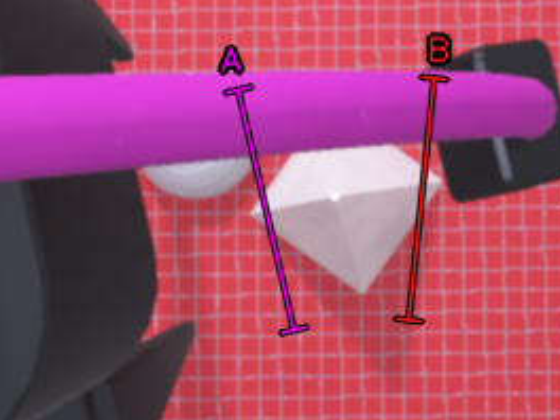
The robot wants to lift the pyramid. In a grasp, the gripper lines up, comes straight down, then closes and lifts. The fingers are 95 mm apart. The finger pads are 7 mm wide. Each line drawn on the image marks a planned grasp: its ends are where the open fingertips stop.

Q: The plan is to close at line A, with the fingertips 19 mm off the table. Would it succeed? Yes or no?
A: No
